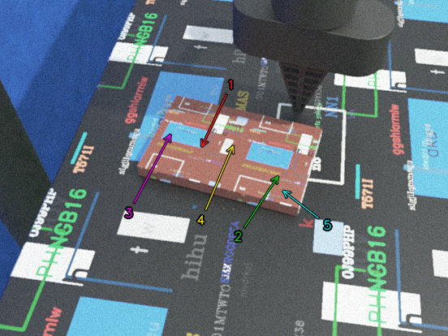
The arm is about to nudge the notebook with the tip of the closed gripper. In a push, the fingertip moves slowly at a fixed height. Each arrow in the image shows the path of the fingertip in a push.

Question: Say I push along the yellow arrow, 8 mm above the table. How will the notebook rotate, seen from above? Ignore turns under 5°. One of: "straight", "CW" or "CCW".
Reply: straight

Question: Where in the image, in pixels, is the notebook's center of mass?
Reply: (232, 151)

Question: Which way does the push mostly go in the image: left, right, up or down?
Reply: up

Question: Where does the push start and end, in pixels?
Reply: From (205, 210) to (232, 146)
